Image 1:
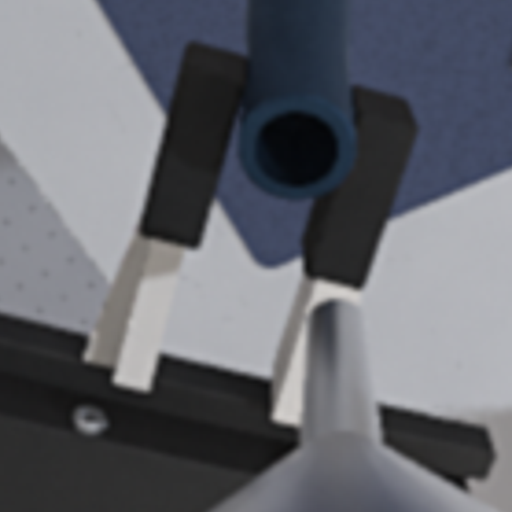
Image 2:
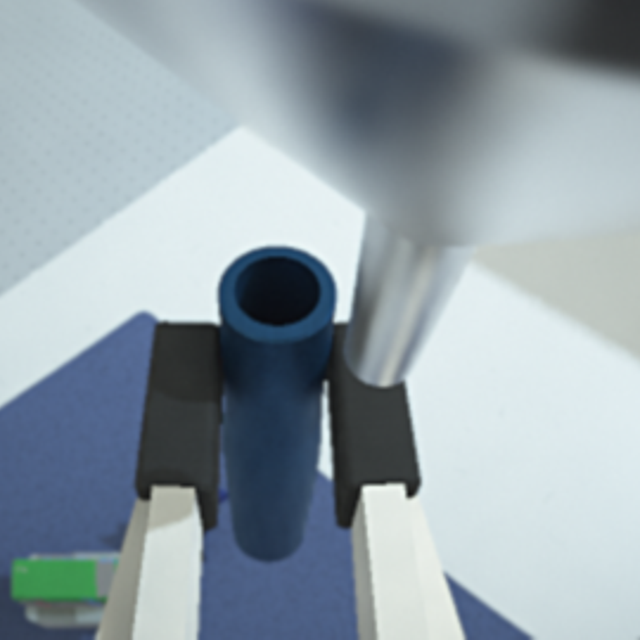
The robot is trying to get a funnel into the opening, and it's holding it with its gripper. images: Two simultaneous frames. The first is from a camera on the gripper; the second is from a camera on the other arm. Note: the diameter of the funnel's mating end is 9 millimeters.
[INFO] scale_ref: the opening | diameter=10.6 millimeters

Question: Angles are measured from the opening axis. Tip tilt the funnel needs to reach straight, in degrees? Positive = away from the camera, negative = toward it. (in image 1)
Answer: +3°

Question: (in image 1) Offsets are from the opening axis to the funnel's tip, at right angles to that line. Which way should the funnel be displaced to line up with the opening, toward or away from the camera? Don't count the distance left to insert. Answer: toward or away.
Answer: toward

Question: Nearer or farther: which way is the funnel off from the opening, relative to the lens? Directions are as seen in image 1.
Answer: Farther

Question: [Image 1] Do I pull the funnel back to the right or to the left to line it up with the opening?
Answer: left

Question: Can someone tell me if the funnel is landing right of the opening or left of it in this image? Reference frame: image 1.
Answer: It's landing right of it.

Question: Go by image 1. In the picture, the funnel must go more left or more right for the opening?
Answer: More left
